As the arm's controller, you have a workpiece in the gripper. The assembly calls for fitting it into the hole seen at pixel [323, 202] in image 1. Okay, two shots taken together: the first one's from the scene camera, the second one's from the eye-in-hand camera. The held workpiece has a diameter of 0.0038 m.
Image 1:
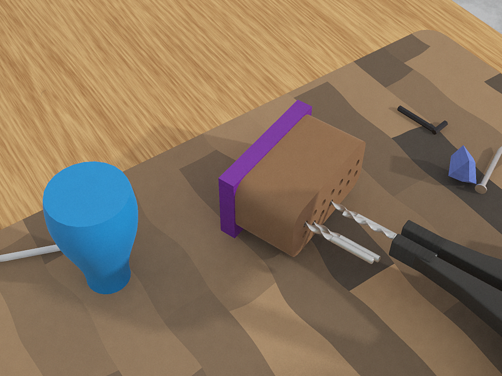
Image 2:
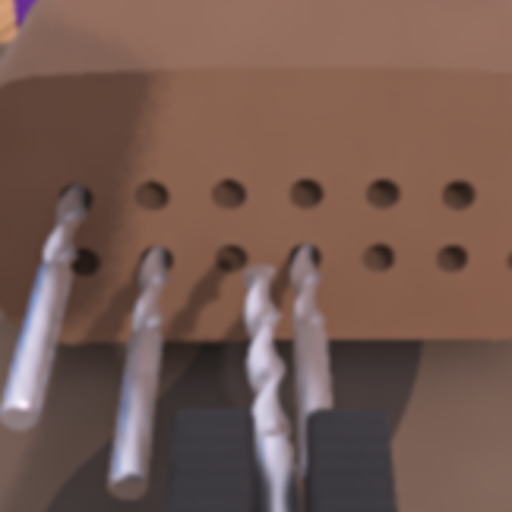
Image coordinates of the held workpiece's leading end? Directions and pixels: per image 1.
(343, 212)

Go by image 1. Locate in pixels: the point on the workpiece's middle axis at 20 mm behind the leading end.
(375, 227)

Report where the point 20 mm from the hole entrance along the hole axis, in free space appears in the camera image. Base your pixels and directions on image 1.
(354, 218)

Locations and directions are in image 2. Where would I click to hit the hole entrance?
(229, 194)

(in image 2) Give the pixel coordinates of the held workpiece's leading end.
(258, 271)

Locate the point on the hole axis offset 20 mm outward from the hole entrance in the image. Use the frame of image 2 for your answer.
(224, 280)

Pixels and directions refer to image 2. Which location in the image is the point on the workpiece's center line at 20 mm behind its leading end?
(267, 375)

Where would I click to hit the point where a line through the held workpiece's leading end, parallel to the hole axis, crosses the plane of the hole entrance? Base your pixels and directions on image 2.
(259, 223)

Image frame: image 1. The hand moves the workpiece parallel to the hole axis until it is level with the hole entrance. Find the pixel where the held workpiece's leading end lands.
(326, 203)

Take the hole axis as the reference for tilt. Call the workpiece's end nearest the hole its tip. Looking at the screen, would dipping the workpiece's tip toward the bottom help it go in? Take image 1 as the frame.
No

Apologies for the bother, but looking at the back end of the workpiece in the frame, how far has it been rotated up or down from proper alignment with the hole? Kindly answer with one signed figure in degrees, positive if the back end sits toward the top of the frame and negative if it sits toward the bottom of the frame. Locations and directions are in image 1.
+2°

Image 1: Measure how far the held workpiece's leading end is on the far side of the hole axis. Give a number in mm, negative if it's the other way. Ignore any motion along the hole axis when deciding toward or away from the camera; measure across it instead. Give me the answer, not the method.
+5.6
